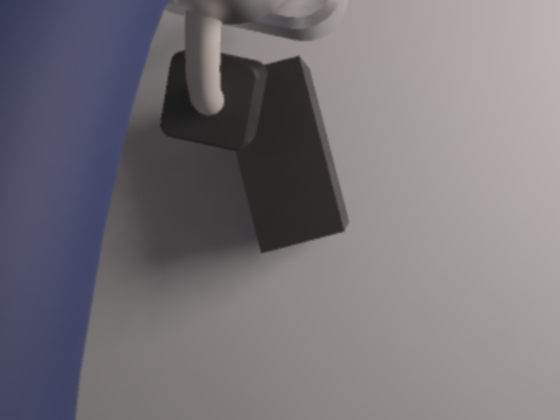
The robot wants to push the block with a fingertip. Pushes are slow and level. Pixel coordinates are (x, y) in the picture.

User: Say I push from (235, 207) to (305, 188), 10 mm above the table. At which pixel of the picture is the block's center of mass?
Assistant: (287, 154)

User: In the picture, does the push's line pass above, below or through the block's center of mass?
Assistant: Below it

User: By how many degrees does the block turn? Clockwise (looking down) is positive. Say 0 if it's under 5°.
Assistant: -38
